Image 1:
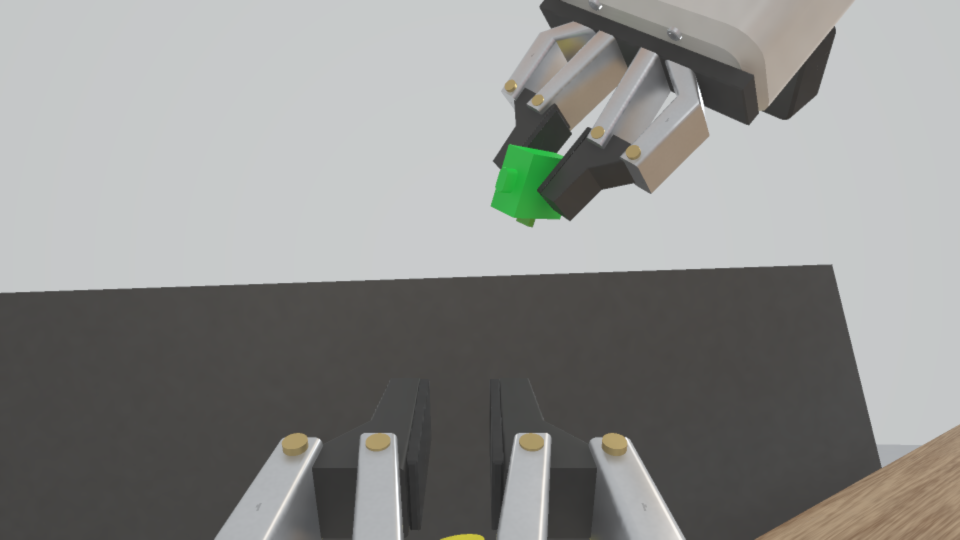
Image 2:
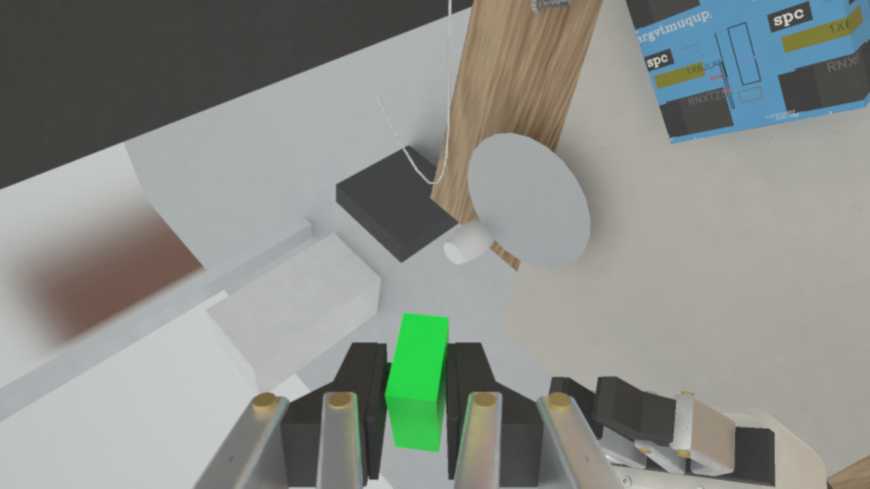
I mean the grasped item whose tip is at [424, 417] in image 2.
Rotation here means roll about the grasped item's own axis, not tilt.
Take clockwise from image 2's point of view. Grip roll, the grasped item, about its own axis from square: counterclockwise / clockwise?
clockwise
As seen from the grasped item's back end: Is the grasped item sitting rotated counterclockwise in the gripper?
no
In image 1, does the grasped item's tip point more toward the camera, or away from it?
toward
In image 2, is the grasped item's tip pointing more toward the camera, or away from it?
away
